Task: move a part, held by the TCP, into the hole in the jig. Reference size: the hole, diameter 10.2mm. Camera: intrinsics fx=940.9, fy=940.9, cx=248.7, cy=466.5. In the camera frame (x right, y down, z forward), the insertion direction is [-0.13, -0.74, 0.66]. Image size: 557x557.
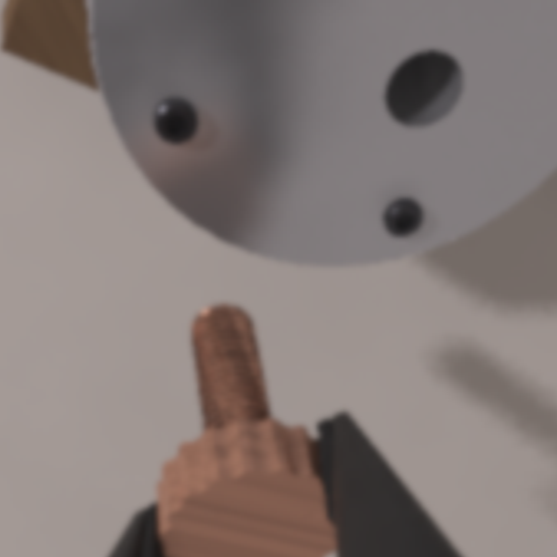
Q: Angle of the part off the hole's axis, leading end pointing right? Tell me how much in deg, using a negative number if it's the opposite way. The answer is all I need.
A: 0

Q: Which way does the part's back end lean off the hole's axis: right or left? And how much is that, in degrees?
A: 0 degrees

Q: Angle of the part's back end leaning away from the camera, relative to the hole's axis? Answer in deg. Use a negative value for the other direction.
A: 0

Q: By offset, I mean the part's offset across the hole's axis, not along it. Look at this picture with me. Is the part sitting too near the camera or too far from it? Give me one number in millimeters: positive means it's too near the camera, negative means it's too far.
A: -26.5 mm

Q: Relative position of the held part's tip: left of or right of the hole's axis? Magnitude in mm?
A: Left, 36.1 mm

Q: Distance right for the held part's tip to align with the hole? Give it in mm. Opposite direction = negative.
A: 36.1

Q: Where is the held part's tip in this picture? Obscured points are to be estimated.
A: [221, 327]

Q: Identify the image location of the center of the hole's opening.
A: [424, 90]

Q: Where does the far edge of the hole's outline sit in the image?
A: [430, 125]

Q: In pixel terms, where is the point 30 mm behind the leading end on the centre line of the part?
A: [246, 474]

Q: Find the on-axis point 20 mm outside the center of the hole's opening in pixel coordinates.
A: [468, 174]

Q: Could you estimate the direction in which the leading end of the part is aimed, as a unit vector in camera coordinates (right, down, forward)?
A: [-0.13, -0.74, 0.66]

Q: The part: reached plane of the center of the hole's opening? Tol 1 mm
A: Yes

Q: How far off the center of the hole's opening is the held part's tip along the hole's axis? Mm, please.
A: 0.2 mm

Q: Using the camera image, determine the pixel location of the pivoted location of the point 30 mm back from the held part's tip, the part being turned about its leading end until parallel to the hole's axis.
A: [246, 474]

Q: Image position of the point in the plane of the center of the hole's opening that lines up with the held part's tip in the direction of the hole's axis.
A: [221, 327]
